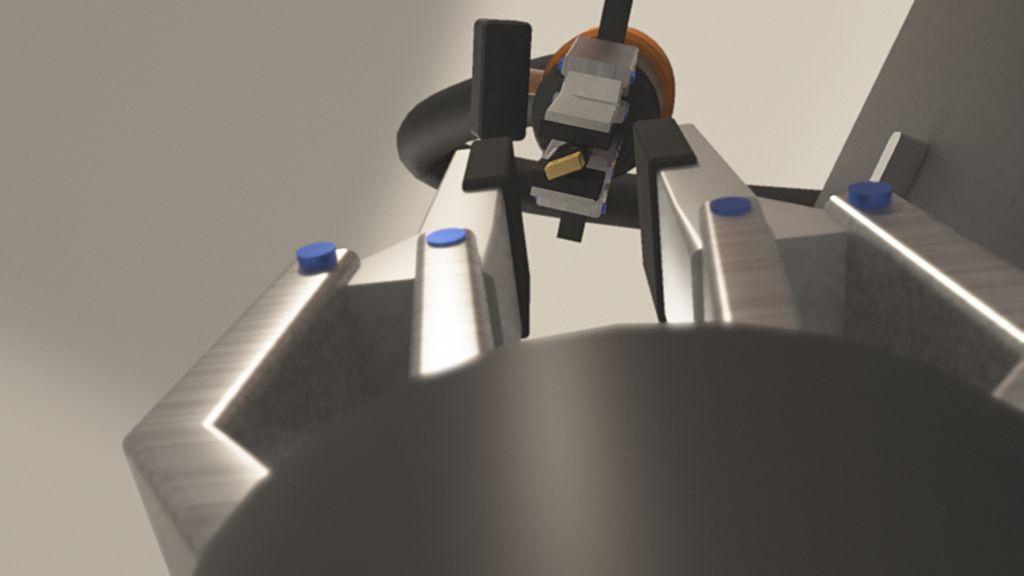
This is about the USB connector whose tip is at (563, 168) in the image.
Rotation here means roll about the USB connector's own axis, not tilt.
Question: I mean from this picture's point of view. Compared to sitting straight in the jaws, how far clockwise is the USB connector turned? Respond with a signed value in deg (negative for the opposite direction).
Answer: -32
